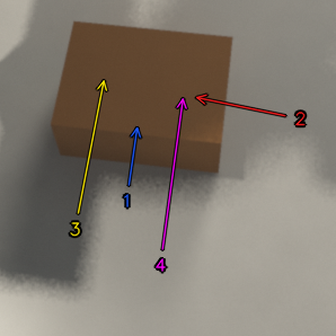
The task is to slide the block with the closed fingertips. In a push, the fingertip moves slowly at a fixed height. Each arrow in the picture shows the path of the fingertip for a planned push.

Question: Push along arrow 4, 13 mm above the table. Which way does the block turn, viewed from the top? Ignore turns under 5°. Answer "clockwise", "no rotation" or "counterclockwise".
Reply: counterclockwise
